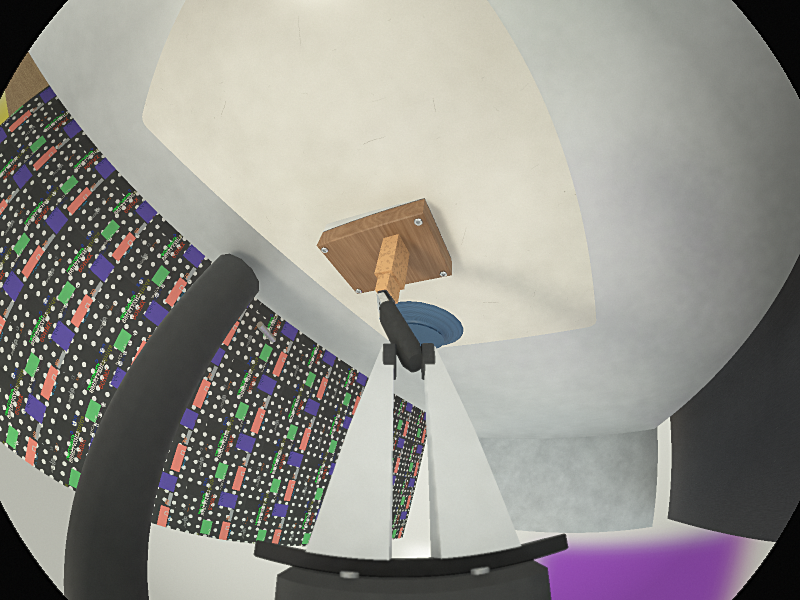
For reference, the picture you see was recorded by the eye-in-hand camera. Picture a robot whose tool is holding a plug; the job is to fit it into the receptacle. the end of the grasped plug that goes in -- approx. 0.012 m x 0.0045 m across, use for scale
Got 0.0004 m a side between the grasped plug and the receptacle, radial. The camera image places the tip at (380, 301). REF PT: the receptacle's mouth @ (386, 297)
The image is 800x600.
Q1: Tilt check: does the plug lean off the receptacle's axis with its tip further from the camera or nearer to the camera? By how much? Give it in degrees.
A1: Further, 26°

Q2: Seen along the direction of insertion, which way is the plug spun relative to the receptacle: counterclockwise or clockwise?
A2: It's spun clockwise.

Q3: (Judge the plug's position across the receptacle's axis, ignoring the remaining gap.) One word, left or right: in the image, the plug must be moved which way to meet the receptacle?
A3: right

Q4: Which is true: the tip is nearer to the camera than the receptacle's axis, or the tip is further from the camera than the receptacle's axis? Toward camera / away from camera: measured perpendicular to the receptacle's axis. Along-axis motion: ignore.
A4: Nearer

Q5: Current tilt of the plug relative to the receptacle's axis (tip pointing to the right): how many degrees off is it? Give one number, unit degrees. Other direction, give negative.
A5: -23

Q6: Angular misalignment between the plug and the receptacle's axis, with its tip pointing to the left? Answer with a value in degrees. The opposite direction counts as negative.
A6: 23

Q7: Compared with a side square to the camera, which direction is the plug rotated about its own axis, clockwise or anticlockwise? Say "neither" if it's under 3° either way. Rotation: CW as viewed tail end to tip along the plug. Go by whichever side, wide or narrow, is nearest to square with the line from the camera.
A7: Clockwise
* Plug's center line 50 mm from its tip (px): (413, 359)
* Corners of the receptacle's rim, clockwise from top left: (378, 291), (385, 290), (394, 302), (387, 303)
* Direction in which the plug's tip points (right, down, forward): [-0.34, -0.51, 0.79]
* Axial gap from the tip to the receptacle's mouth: 11.1 mm
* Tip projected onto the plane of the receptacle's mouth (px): (383, 286)
